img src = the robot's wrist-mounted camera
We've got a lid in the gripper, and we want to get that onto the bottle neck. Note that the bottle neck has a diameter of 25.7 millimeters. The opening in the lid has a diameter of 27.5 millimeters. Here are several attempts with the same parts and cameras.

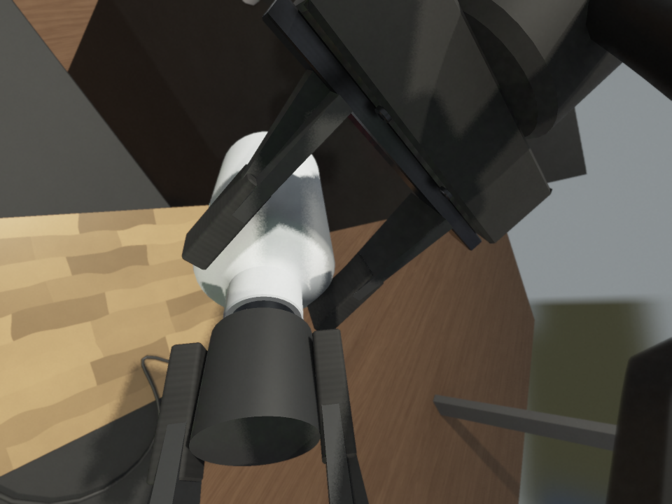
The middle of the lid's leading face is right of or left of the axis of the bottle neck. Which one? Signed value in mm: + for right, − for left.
0
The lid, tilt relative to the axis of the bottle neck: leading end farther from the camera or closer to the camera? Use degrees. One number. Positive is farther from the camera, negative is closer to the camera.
0
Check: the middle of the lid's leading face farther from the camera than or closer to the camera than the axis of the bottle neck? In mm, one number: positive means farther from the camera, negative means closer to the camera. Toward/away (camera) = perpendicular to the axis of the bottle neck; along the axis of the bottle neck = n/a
0
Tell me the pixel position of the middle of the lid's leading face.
x=262, y=338
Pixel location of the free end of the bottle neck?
x=263, y=321
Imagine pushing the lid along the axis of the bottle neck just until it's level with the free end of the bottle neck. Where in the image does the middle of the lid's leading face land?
x=263, y=321

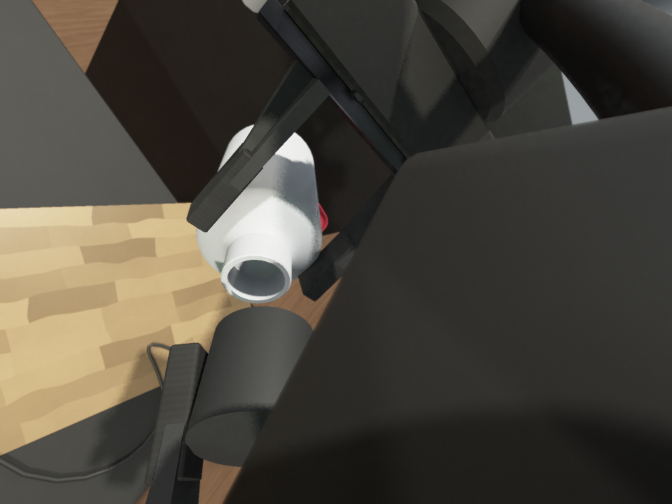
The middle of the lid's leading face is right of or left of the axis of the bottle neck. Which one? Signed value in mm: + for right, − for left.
5
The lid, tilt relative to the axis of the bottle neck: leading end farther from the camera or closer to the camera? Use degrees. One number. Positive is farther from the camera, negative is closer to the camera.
1
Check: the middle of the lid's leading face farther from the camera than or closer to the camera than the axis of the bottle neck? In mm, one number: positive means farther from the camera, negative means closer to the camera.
-1
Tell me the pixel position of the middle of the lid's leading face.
x=265, y=339
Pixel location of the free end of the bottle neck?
x=256, y=281
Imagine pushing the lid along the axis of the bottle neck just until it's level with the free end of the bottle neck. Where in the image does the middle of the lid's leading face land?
x=270, y=280

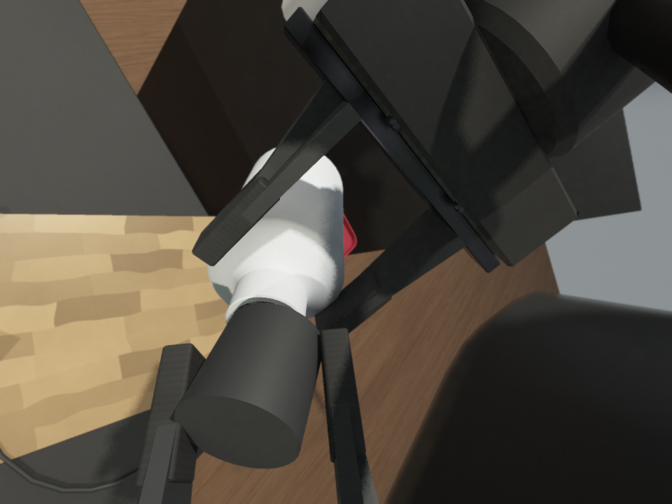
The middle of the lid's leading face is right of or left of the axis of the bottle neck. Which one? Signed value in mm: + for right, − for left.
4
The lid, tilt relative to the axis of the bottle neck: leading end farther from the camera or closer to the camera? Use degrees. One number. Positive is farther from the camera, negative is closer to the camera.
2
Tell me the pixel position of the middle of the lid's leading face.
x=275, y=339
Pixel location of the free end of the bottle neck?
x=264, y=324
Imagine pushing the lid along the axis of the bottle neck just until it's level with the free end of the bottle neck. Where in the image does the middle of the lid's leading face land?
x=278, y=324

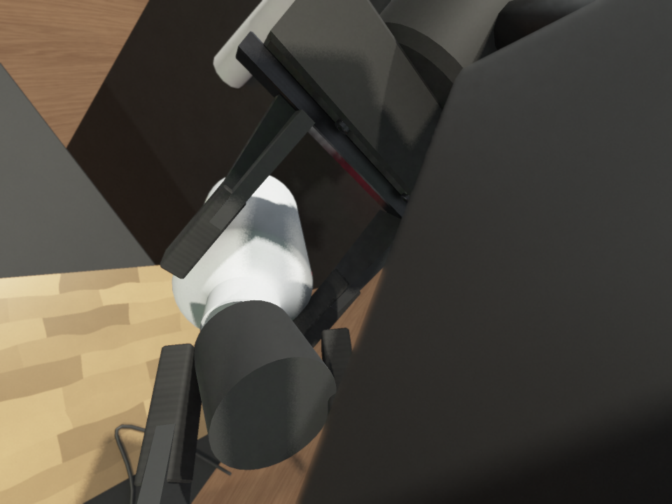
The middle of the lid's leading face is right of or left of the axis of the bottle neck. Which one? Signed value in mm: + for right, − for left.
2
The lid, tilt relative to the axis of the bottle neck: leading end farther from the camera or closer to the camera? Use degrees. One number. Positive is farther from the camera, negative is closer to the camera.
12
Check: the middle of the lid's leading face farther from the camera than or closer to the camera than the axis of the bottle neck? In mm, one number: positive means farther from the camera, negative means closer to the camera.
-1
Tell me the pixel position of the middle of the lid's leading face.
x=246, y=344
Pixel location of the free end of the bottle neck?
x=241, y=331
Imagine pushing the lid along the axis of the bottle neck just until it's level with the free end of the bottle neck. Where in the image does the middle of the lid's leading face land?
x=247, y=330

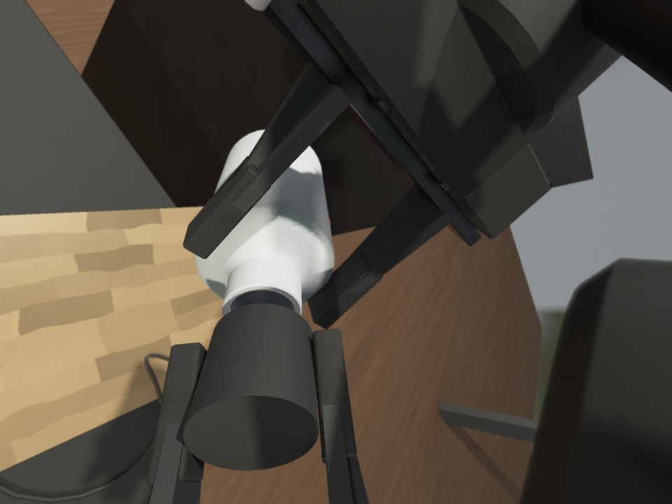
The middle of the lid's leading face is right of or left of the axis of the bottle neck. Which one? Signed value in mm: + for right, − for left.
1
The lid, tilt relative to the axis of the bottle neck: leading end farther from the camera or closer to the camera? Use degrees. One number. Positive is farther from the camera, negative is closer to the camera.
8
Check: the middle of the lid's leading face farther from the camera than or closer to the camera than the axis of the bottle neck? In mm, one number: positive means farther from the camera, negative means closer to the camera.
2
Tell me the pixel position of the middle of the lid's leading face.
x=263, y=340
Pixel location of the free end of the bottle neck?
x=262, y=312
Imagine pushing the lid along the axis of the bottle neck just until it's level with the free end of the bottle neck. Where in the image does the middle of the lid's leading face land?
x=265, y=316

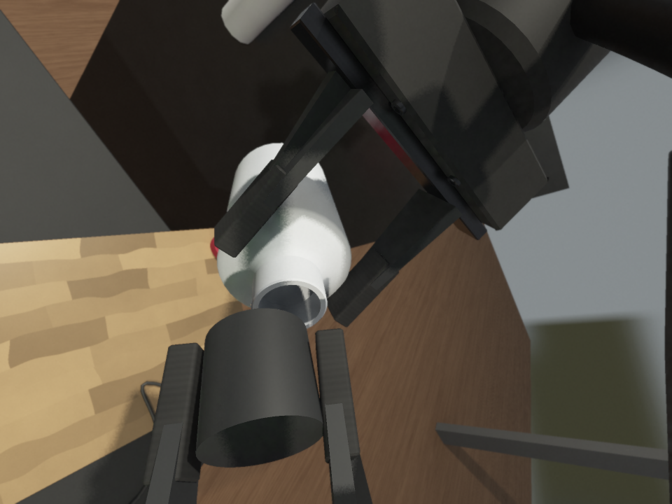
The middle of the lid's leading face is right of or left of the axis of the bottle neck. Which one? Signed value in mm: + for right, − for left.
-10
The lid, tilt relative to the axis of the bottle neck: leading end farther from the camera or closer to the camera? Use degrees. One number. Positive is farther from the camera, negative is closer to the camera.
-7
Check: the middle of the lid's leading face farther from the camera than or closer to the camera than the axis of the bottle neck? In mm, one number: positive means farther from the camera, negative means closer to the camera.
2
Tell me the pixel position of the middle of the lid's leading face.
x=257, y=339
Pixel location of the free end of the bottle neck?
x=289, y=308
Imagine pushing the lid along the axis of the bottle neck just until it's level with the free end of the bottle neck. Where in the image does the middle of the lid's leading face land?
x=258, y=314

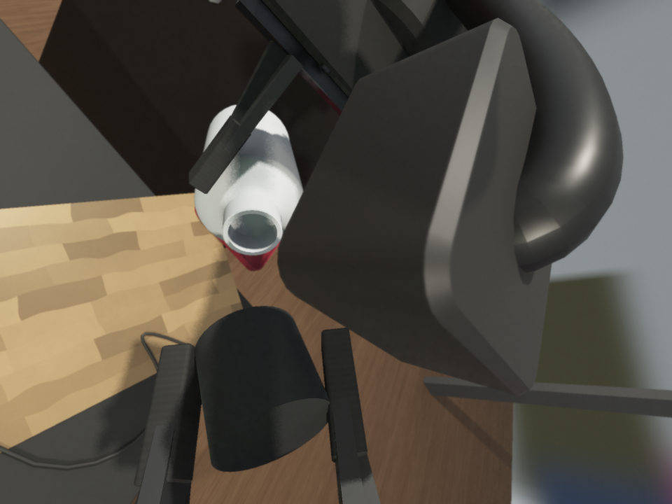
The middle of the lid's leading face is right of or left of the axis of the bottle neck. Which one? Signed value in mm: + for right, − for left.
-3
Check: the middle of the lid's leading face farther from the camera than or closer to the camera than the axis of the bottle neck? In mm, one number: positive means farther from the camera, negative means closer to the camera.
0
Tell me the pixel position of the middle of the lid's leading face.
x=248, y=340
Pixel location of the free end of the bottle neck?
x=253, y=233
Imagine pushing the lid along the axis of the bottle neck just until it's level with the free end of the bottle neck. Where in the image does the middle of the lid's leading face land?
x=246, y=233

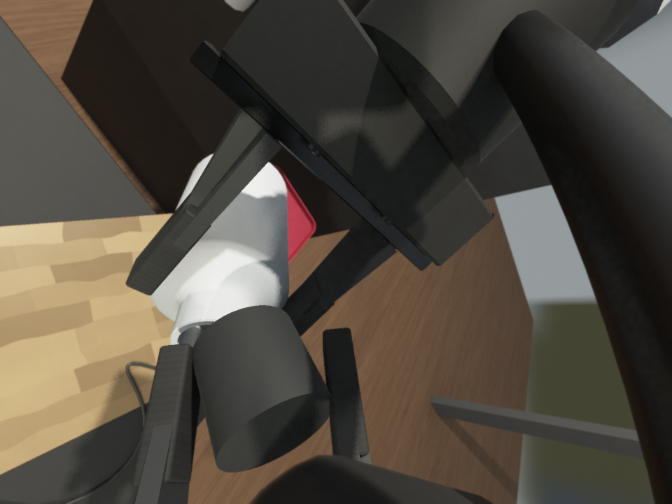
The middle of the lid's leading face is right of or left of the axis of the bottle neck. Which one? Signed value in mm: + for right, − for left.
10
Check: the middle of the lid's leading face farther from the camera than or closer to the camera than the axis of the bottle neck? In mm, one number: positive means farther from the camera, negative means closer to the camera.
-12
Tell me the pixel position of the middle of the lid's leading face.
x=244, y=341
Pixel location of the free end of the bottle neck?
x=211, y=344
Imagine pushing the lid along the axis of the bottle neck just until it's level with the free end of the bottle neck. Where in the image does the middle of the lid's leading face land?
x=246, y=324
